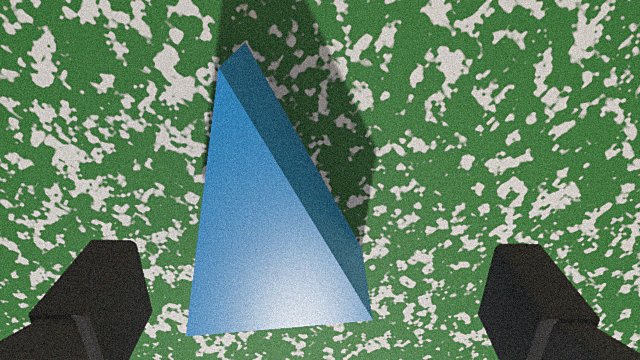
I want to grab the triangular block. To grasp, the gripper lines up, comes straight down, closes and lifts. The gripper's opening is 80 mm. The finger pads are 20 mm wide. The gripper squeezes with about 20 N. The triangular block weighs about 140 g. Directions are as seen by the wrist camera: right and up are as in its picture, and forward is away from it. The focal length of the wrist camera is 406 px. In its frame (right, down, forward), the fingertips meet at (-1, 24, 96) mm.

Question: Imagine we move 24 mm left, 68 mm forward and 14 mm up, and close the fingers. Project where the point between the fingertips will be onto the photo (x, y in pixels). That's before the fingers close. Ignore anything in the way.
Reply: (257, 204)

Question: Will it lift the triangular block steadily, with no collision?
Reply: Yes

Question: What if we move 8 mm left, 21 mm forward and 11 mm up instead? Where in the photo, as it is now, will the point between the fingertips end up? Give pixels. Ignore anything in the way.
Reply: (290, 222)

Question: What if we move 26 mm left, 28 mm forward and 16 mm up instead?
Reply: (230, 203)

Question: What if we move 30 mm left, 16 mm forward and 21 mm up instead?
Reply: (209, 190)

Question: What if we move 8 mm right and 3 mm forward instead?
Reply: (348, 276)
